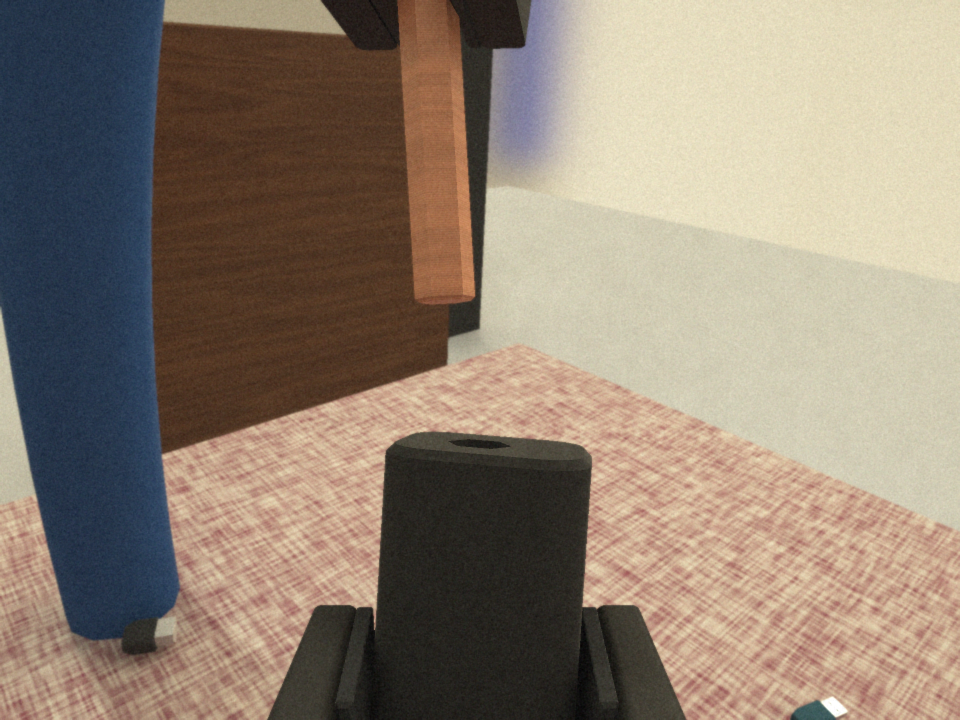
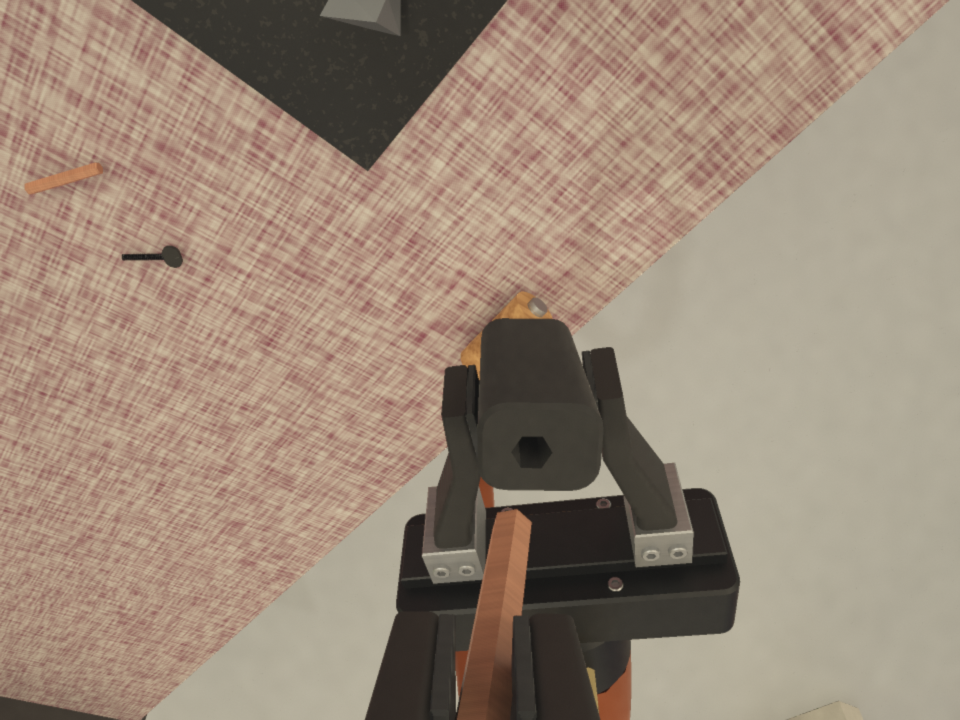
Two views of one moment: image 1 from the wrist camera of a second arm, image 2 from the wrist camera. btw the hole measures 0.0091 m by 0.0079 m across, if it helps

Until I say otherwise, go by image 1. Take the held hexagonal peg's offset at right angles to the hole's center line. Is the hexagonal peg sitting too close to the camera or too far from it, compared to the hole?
Too close

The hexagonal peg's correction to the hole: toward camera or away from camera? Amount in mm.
Away from camera, 4.8 mm.

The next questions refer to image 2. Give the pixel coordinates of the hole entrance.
[531, 452]

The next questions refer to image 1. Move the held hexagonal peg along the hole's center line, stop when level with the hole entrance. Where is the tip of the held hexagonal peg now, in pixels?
[436, 446]

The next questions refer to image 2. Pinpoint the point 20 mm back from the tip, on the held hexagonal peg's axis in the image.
[501, 591]

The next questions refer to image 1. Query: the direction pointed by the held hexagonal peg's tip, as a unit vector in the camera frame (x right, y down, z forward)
[0.06, 1.00, 0.01]

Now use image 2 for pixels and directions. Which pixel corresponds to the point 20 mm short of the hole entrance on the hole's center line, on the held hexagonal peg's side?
[537, 501]

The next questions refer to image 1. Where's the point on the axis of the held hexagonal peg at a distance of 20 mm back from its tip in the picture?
[436, 148]

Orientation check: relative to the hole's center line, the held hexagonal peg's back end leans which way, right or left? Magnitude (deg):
Left, 7°

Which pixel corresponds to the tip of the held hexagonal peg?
[445, 301]

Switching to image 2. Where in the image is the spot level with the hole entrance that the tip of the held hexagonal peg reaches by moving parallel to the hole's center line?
[509, 475]

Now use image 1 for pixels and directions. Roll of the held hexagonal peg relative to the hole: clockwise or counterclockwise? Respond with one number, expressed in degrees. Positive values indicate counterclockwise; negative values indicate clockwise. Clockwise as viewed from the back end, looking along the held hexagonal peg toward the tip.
17

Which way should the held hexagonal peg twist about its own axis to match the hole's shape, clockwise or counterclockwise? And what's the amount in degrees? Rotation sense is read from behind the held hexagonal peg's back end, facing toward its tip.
Clockwise, 17°

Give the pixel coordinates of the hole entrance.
[479, 443]

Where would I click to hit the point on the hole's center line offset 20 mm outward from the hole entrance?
[488, 300]

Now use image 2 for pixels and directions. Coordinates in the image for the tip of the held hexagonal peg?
[512, 524]

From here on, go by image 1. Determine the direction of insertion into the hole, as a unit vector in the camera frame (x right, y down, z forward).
[-0.06, 1.00, 0.03]
